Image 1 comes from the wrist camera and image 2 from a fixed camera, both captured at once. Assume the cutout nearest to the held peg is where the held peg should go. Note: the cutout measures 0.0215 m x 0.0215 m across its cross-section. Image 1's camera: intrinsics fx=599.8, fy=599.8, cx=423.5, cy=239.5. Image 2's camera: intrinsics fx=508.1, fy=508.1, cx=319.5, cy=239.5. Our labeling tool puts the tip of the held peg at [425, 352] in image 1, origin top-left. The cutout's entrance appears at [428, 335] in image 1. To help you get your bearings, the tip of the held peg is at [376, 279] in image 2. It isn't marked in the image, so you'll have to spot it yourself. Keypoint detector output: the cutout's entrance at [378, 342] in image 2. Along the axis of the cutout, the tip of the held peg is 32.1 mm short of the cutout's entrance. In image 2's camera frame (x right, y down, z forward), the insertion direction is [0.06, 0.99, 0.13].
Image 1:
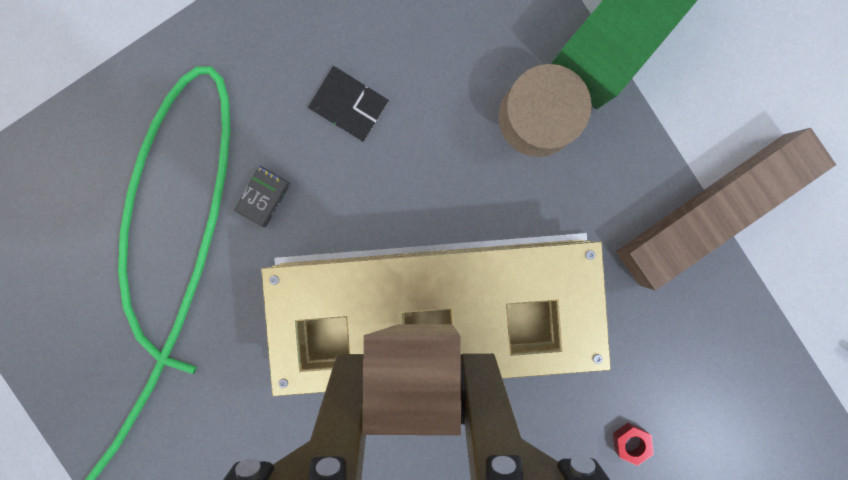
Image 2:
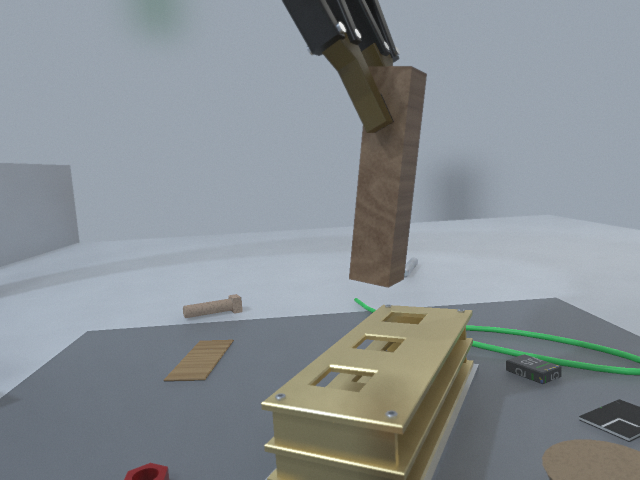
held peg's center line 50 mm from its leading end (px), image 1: [420, 363]
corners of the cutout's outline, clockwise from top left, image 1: [401, 313], [451, 309], [455, 358], [405, 362]
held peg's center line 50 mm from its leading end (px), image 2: [387, 178]
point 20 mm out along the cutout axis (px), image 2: [376, 303]
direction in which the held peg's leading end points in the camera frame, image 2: [-0.08, 0.98, 0.18]
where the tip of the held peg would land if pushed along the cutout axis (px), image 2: [379, 341]
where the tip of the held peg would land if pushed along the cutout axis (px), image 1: [425, 336]
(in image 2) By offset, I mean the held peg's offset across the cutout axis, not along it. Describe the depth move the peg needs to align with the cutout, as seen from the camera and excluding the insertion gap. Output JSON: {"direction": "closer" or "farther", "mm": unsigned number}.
{"direction": "closer", "mm": 1.2}
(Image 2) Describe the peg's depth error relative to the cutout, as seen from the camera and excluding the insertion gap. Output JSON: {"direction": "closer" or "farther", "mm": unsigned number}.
{"direction": "farther", "mm": 1.2}
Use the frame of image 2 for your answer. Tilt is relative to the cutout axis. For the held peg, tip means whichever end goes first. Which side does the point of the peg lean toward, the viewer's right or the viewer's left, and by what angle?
The viewer's left, 8°
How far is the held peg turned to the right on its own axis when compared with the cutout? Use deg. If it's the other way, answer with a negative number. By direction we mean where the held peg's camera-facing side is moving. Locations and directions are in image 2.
-4
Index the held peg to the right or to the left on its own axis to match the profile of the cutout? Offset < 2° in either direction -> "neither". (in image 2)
right
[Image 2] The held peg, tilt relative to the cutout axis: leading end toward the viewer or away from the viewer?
away
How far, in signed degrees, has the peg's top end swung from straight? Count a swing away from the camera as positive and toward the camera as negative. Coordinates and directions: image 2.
-2°
